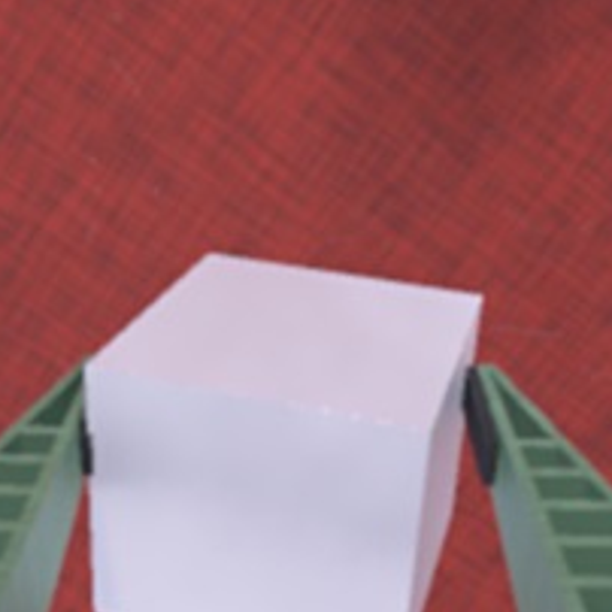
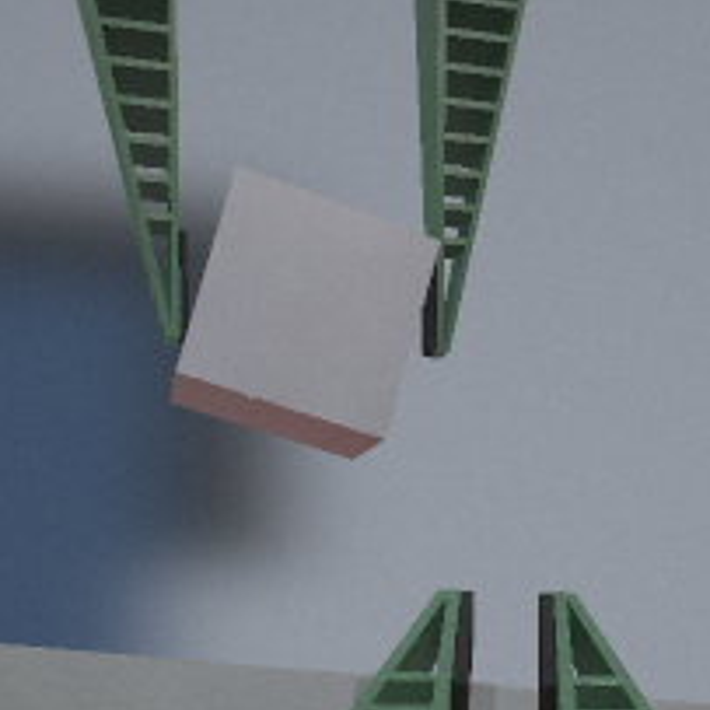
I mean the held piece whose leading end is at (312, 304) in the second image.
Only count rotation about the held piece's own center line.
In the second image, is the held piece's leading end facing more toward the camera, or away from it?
toward
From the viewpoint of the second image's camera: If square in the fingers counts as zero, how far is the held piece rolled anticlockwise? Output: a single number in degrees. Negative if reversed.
-16
